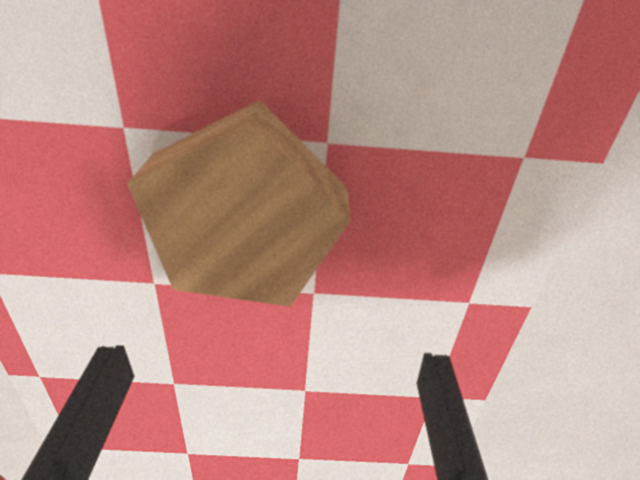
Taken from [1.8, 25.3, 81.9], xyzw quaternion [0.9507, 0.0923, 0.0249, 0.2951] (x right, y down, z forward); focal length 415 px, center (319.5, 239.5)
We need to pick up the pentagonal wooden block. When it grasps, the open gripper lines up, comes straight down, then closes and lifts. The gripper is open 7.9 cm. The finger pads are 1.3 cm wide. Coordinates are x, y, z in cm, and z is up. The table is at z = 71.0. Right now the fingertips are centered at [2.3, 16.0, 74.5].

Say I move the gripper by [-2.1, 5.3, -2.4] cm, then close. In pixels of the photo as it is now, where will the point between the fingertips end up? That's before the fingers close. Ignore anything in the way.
[228, 135]

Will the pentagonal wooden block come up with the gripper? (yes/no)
no
